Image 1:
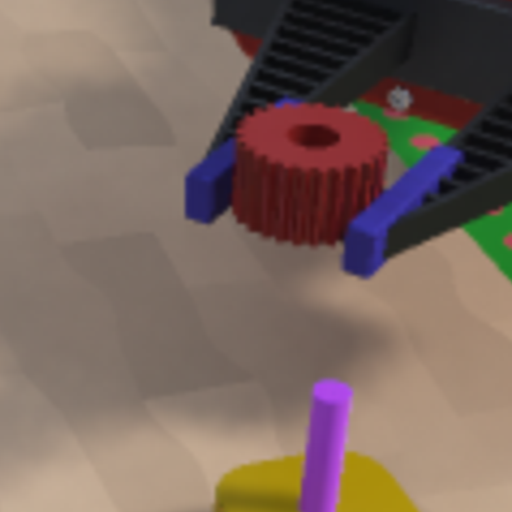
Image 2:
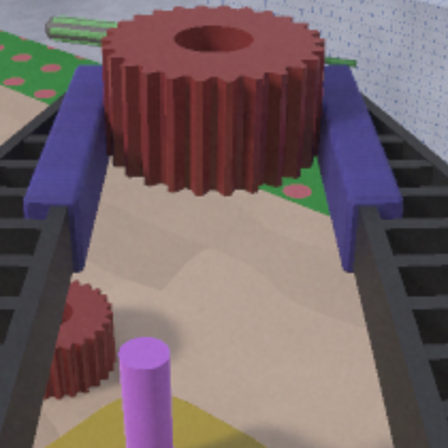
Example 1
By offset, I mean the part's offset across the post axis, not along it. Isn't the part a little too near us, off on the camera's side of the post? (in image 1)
No
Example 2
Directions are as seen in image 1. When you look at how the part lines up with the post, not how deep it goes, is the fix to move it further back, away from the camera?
No
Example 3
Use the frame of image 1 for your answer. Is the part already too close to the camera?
No
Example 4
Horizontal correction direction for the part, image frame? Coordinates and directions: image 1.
right
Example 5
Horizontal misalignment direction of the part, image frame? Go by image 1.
left
